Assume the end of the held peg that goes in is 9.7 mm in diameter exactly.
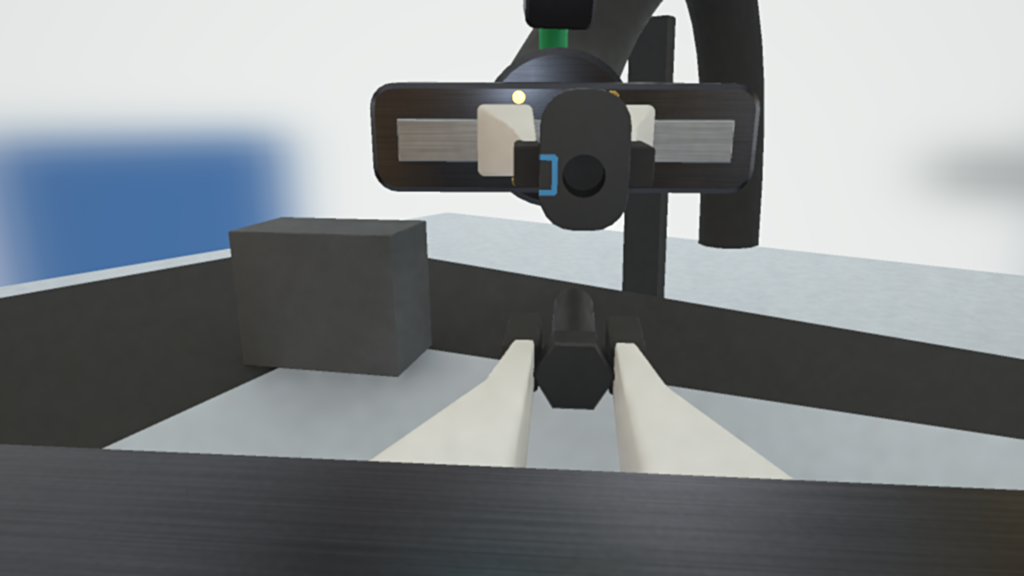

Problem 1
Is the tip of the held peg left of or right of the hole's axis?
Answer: left
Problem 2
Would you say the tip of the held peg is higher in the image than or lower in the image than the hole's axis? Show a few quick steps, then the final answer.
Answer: Tip at (573, 306), hole at (583, 176)
Gap along the axis ≈ 5.8 mm
Pushed straight in, it lands at (573, 299)
Its miss has a component of 123.2 px down in the image
Scale that way ≈ 3.91 px/mm
Offset = 123.2 / 3.91 = 31.5 mm
Answer: lower
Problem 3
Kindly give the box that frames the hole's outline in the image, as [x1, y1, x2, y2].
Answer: [562, 154, 605, 197]
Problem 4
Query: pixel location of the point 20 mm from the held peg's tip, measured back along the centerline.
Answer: (573, 335)
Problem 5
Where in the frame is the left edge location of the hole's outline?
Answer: (562, 176)
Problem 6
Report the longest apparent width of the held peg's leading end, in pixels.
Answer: 39
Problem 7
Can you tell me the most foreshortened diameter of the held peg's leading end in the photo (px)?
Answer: 37
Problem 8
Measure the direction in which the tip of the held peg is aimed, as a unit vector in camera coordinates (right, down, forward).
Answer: [0.08, -0.29, 0.95]
